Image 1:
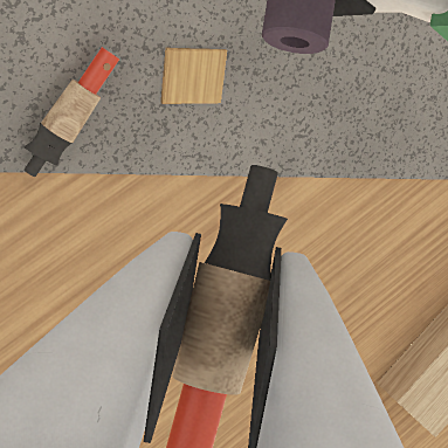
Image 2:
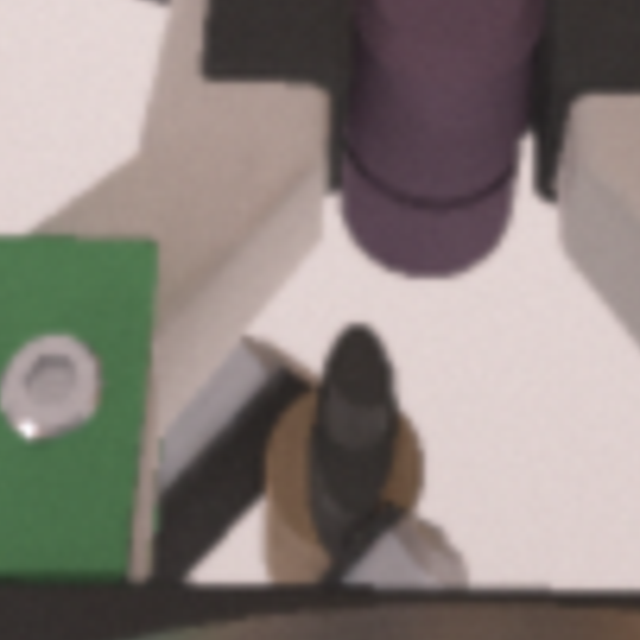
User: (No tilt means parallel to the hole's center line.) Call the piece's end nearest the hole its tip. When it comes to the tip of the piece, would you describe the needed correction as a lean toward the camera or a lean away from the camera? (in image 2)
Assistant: Away
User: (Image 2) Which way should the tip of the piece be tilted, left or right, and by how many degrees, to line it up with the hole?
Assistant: Left, 3 degrees
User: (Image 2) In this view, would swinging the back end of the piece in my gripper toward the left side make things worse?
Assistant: Yes
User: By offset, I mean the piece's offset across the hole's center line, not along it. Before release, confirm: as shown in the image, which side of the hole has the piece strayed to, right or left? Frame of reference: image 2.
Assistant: Left
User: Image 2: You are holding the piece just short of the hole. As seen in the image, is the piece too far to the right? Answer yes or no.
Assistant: No
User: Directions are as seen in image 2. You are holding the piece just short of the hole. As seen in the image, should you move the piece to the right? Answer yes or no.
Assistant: Yes
